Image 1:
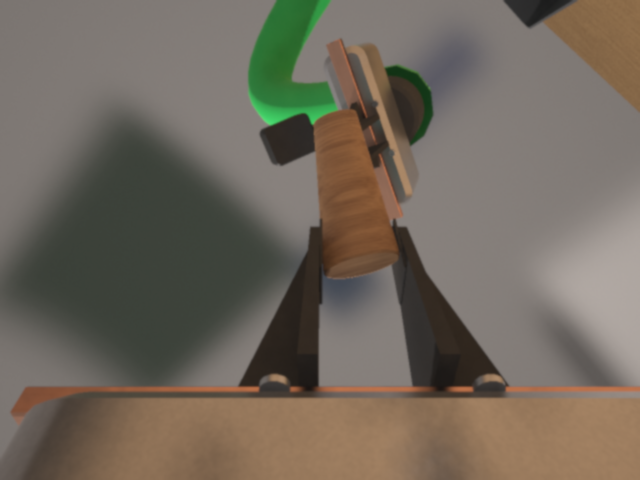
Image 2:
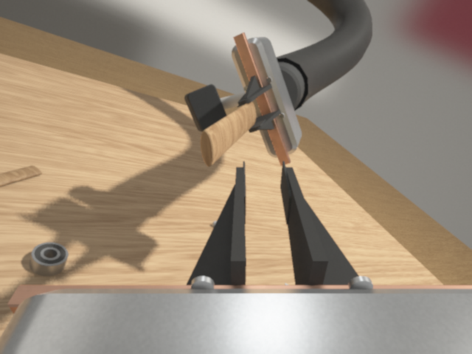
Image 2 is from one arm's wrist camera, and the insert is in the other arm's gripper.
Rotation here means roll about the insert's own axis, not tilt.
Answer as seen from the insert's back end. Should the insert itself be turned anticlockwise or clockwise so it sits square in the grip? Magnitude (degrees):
16° clockwise
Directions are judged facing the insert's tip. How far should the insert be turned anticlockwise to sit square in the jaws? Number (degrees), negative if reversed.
16
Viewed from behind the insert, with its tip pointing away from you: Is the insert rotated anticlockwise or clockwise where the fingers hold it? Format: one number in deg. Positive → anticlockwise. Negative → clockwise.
16
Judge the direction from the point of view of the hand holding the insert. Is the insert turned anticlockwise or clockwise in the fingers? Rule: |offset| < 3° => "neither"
anticlockwise
